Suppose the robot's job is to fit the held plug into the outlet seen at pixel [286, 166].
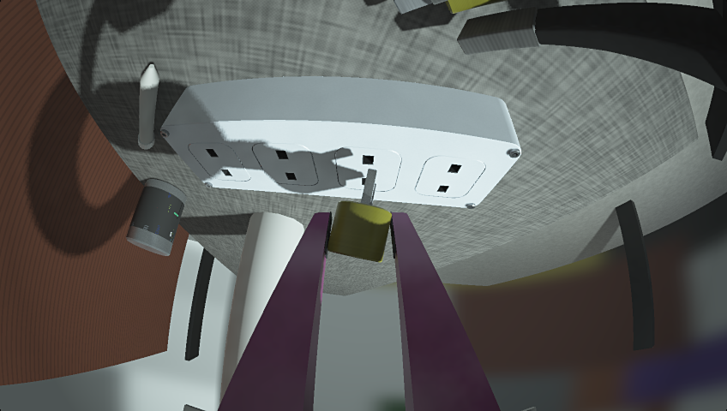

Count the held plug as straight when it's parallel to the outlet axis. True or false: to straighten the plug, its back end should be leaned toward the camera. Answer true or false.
true
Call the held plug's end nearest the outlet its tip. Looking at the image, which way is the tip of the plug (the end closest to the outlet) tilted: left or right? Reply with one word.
right
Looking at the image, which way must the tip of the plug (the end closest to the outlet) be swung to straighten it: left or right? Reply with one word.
left
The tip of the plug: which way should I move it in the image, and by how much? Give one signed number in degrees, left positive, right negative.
4°
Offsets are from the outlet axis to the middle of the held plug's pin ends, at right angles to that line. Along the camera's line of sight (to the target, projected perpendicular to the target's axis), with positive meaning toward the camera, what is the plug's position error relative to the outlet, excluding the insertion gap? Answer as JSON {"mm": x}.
{"mm": 19.7}
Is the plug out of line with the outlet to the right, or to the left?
right
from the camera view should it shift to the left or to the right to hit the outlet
to the left
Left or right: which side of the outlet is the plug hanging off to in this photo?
right
